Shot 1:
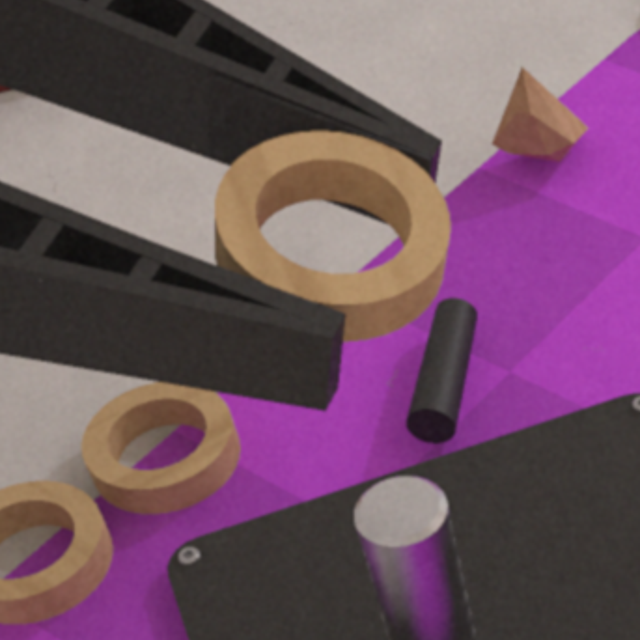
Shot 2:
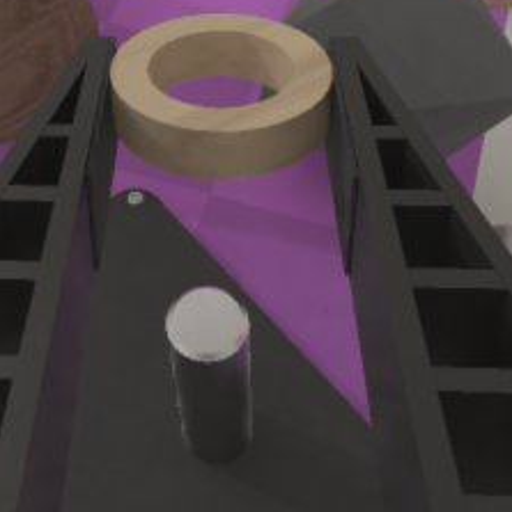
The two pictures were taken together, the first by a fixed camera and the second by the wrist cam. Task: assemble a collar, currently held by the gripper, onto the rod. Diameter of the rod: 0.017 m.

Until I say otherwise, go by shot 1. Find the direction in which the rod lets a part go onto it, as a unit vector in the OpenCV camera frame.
[0.02, 0.64, 0.77]

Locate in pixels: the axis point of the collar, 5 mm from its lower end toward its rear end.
(333, 233)

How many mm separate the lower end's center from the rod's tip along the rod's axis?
64 mm

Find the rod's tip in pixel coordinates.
(399, 506)

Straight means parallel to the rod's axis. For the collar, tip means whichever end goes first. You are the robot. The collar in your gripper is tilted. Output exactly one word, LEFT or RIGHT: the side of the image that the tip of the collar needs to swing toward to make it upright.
RIGHT

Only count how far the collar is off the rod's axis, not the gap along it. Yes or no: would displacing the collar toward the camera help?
No

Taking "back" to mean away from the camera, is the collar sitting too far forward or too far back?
too far forward

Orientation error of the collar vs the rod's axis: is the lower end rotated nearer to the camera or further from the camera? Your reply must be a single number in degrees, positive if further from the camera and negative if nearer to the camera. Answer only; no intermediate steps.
10

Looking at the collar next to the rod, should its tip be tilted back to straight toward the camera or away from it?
Its tip should be tilted back toward the camera.

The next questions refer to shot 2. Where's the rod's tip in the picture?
(207, 320)

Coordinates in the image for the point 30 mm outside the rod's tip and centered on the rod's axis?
(199, 241)

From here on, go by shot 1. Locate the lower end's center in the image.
(331, 255)

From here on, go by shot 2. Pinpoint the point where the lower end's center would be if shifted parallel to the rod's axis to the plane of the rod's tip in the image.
(231, 311)

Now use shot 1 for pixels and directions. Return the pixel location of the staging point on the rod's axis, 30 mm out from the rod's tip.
(370, 390)

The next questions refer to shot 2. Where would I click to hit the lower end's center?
(220, 113)

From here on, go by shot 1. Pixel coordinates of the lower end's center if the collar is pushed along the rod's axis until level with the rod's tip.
(399, 528)

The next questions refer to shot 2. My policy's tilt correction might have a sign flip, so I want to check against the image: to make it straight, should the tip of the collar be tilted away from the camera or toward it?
The tip should be tilted away from the camera.

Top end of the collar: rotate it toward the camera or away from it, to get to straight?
Toward
